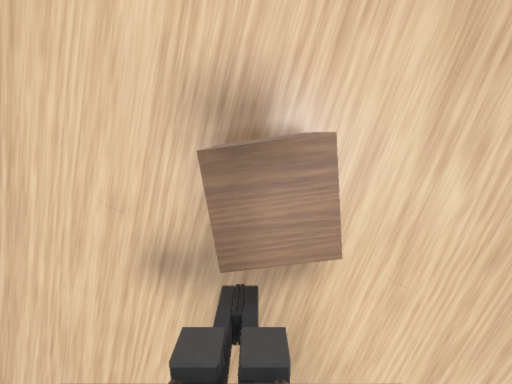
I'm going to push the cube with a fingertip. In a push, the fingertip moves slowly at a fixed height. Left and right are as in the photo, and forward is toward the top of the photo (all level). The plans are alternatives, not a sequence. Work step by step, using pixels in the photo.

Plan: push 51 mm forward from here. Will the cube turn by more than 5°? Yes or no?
Center of mass: (270, 192)
Path: (240, 297) to (238, 212)
Looking along the push, its line passes 17 mm left of the center of mass.
Pushing on the left turns it clockwise.
Answer: Yes

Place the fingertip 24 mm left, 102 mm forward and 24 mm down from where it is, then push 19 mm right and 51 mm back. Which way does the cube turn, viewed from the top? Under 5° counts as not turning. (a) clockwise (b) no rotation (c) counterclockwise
Center of mass: (270, 192)
Path: (197, 113) to (232, 200)
Looking along the push, its line passes 24 mm right of the center of mass.
Pushing on the right turns it counterclockwise.
Answer: c

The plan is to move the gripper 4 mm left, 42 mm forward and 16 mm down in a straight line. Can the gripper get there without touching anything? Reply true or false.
Path of the gripper's tip: (240, 297) to (234, 218)
Height above the table: 31 mm to 16 mm
After 21 mm, a finger hits the cube at (220, 272).
Answer: false
